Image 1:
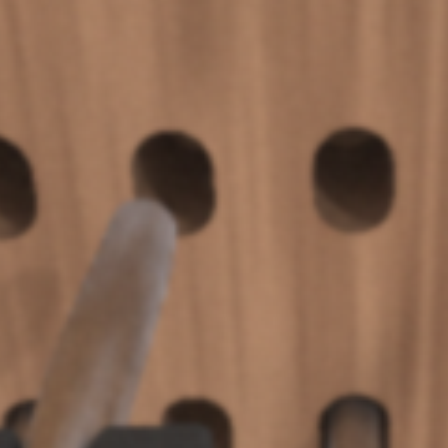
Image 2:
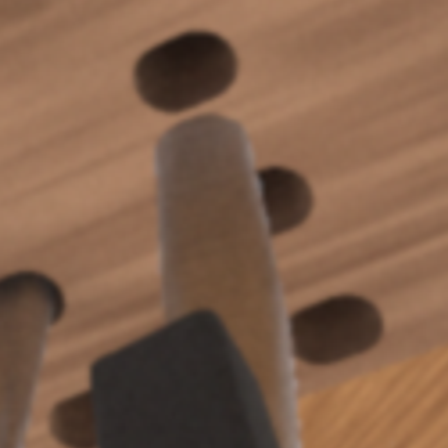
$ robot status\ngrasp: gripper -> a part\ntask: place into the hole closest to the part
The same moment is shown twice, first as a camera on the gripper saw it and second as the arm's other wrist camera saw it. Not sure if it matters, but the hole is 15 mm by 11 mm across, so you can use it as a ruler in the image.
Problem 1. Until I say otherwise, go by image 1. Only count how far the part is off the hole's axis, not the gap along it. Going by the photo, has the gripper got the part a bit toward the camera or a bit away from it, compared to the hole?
A bit toward the camera, 0.9 mm.
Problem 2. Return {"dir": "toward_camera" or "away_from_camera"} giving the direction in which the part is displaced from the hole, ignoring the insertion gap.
{"dir": "toward_camera"}
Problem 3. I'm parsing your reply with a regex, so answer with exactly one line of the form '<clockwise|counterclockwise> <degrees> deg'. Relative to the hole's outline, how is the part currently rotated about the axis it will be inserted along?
clockwise 8 deg
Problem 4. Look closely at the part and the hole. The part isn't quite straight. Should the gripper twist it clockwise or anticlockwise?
anticlockwise
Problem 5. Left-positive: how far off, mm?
1.5 mm
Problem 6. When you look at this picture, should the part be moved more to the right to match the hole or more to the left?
right
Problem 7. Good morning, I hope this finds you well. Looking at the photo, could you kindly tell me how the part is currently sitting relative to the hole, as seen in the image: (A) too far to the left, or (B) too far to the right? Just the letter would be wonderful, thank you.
A
